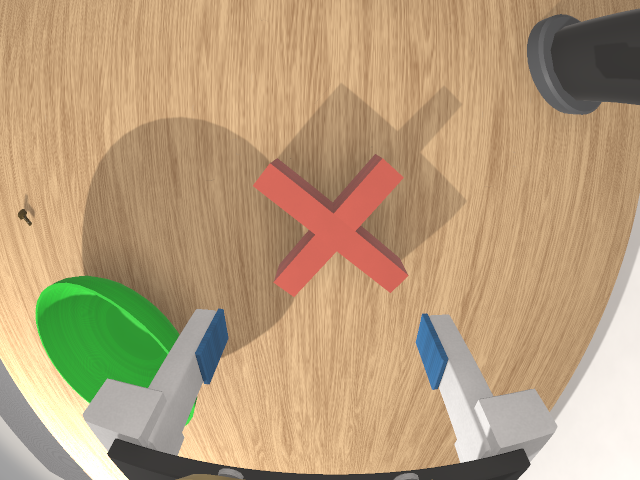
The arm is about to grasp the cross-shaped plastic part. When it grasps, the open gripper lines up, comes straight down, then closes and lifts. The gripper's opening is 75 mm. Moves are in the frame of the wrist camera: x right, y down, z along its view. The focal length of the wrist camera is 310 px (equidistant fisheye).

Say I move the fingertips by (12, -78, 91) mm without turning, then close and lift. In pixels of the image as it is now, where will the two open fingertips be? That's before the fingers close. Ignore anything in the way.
(284, 173) and (394, 176)

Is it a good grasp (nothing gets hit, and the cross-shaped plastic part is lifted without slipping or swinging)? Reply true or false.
false

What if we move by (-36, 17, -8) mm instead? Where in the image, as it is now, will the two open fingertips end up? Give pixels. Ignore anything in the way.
(144, 360) and (327, 379)

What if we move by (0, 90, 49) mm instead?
(261, 437) and (381, 439)

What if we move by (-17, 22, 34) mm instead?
(216, 345) and (362, 352)

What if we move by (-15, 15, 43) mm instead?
(224, 328) and (364, 334)
